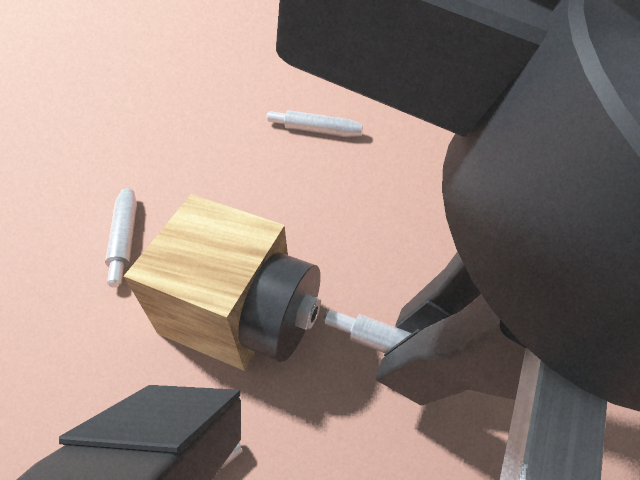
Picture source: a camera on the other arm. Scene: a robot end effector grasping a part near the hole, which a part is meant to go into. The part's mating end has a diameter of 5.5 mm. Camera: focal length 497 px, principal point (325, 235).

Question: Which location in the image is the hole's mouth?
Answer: (314, 314)

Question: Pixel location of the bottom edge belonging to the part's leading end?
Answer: (323, 321)

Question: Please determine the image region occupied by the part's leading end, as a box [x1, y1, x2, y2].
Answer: [323, 310, 327, 321]

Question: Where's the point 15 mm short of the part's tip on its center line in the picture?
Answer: (366, 331)

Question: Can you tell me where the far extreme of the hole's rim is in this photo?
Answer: (316, 315)

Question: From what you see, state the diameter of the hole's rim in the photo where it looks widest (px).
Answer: 18

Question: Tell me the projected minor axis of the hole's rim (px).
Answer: 4

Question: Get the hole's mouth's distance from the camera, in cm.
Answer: 17.6 cm

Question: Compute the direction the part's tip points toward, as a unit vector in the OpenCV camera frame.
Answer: [-0.92, -0.30, 0.26]

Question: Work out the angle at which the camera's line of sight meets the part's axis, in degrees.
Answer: 78

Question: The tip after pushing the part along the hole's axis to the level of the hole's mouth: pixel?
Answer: (315, 312)

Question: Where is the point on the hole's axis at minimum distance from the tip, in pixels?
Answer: (324, 318)

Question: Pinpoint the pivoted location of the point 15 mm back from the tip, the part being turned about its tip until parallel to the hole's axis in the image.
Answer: (366, 331)
